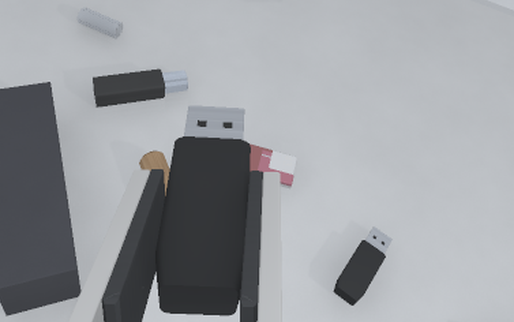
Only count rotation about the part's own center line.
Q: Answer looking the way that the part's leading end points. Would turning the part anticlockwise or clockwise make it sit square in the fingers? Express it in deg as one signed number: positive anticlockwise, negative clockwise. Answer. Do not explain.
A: 4.1
